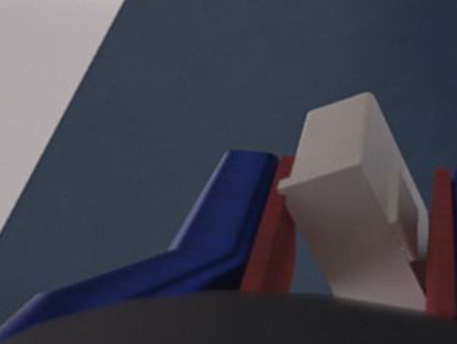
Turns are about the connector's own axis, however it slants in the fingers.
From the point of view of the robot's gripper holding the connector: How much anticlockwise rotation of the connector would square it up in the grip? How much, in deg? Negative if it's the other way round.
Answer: -25
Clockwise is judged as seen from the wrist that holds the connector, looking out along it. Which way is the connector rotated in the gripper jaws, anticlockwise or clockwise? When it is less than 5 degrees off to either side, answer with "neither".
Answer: Anticlockwise
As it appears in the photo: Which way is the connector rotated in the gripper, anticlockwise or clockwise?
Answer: Anticlockwise
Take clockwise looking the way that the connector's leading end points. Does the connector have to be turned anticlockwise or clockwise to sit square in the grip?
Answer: Clockwise
